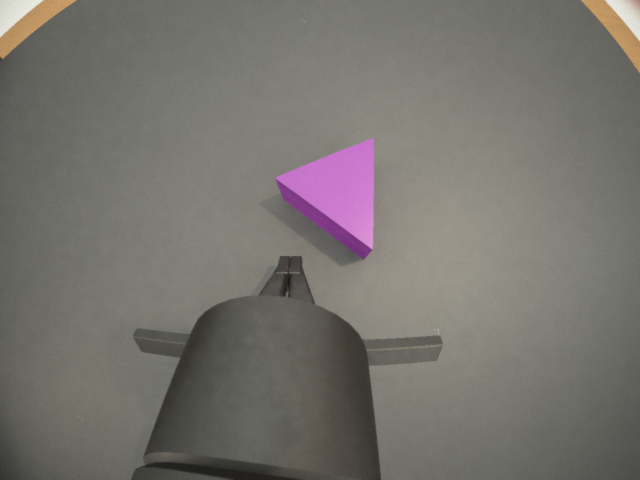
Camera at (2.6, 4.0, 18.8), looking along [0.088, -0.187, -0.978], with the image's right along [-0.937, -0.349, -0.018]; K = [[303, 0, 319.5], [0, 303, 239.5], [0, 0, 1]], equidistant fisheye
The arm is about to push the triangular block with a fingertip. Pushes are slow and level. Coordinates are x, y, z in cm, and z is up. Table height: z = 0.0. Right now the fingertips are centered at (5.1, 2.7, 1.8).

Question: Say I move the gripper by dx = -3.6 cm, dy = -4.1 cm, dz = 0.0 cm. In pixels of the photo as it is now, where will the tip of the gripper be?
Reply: (373, 221)

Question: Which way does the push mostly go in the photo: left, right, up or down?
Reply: right

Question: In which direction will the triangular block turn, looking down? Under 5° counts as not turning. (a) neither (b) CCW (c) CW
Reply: b
